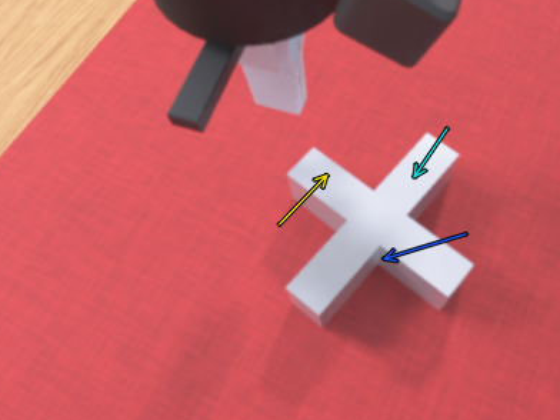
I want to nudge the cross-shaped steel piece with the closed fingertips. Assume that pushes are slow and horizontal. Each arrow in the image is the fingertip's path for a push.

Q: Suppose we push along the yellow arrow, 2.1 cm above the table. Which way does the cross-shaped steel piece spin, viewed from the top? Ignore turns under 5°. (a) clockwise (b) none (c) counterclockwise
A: a
